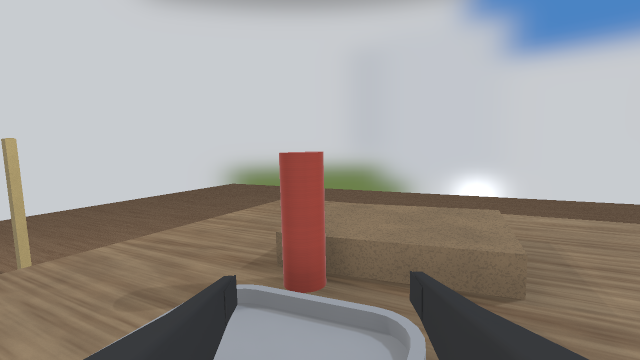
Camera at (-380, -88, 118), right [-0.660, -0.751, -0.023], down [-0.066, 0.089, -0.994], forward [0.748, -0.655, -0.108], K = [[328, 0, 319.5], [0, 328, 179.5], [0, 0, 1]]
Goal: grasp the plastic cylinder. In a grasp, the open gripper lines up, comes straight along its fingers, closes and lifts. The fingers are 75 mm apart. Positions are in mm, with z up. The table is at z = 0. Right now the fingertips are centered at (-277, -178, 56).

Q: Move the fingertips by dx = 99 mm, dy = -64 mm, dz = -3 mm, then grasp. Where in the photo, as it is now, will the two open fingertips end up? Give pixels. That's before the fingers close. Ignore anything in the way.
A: (252, 228) and (347, 226)

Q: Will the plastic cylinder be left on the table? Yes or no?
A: Yes

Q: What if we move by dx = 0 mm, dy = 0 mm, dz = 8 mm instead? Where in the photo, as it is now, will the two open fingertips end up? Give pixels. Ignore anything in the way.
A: (235, 271) and (409, 267)

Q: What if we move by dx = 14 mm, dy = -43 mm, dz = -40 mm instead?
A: (299, 326) and (431, 323)
